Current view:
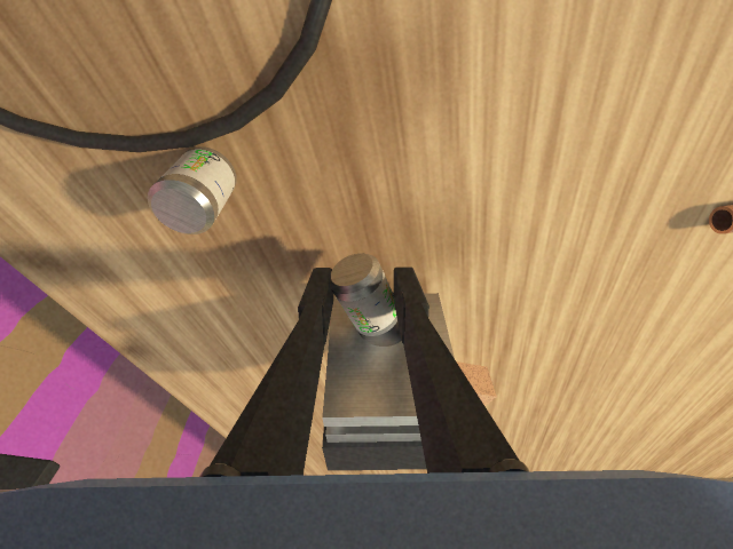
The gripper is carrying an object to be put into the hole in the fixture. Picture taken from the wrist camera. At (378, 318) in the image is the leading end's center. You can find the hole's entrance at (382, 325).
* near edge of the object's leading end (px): (377, 334)
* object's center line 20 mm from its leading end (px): (362, 289)
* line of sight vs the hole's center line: 39.1°
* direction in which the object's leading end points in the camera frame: [0.34, 0.68, 0.65]
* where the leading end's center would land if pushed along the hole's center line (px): (377, 323)
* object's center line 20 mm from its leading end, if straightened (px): (379, 286)
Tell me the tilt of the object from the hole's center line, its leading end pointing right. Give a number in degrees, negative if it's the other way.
19.9
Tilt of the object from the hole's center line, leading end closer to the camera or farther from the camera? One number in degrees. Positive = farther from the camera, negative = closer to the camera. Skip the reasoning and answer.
2.8
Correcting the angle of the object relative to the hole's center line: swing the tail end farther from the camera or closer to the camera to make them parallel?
farther
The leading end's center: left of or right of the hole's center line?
left
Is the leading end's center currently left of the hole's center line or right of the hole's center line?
left
